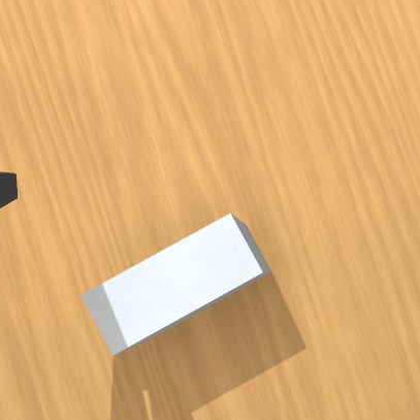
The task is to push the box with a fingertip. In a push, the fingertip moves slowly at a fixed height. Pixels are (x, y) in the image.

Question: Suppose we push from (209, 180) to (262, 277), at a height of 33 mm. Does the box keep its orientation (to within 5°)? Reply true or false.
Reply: false
